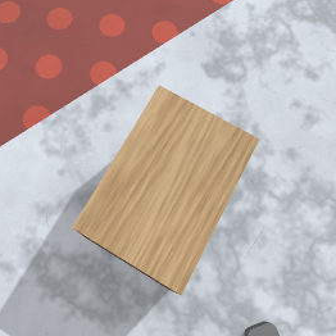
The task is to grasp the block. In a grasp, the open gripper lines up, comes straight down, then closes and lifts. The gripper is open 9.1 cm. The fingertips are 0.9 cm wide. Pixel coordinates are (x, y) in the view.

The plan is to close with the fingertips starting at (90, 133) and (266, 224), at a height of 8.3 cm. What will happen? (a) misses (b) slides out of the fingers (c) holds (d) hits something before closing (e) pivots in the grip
a
